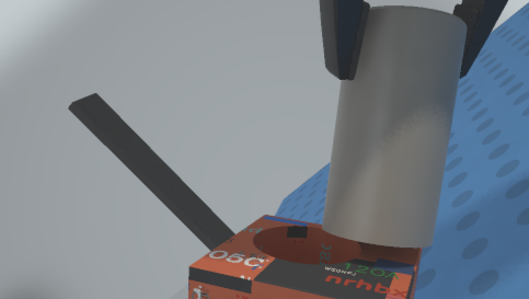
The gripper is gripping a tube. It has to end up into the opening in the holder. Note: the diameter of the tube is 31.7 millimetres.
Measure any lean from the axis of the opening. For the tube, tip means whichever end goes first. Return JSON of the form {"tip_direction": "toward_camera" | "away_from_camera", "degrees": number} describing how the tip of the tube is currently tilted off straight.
{"tip_direction": "toward_camera", "degrees": 9}
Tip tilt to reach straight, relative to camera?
9° away from the camera.
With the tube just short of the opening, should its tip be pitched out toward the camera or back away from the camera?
Back away from the camera
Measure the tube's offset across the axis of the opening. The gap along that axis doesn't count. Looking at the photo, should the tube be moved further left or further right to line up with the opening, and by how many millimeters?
Further left, 19.7 mm
